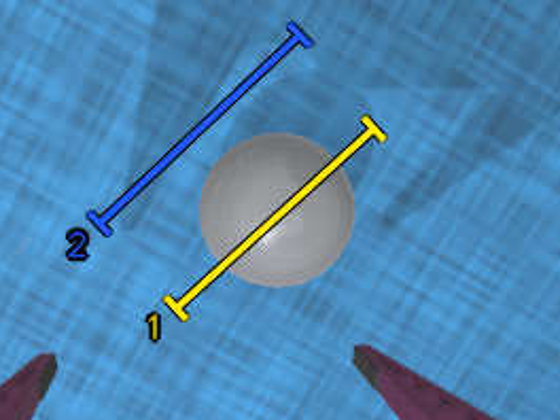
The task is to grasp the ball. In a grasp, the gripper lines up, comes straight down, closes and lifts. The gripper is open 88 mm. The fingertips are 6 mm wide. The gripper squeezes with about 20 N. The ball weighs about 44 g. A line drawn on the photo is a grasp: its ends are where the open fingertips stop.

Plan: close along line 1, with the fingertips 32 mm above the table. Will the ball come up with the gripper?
Yes
